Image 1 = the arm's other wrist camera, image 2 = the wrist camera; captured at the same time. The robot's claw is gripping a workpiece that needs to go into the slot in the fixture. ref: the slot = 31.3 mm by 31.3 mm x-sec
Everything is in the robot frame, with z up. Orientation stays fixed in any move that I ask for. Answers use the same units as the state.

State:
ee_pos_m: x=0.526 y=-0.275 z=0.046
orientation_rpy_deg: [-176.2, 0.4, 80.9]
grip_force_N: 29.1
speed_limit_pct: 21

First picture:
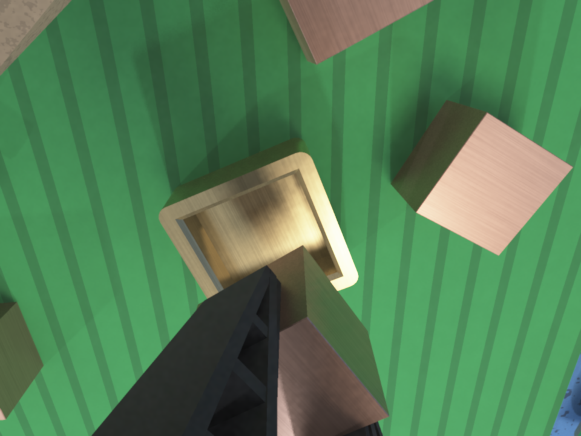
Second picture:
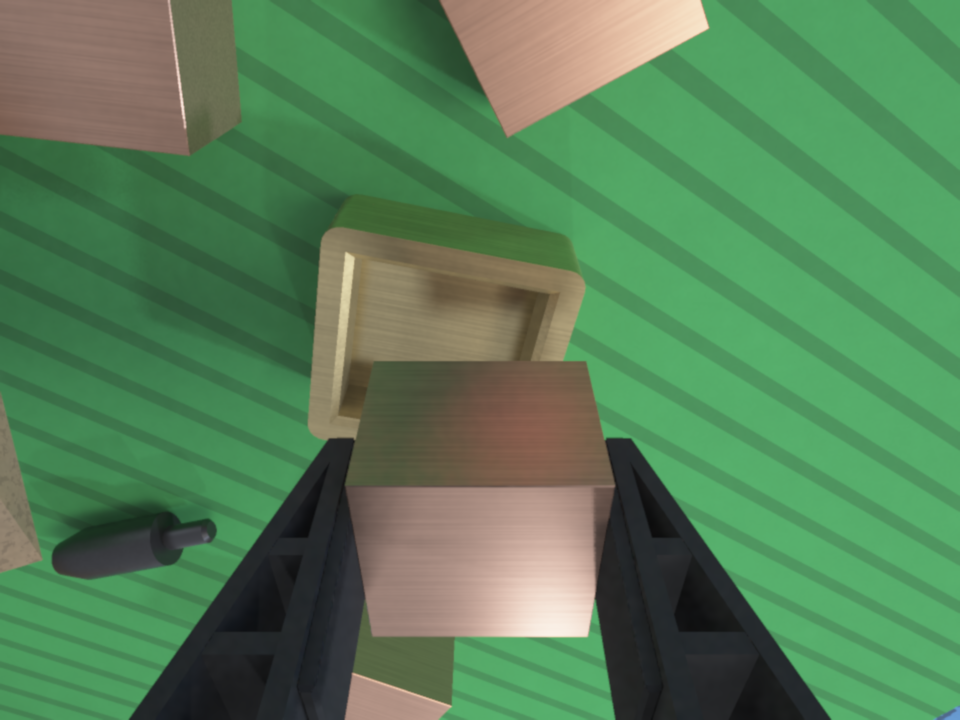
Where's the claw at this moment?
x=0.526 y=-0.275 z=0.046
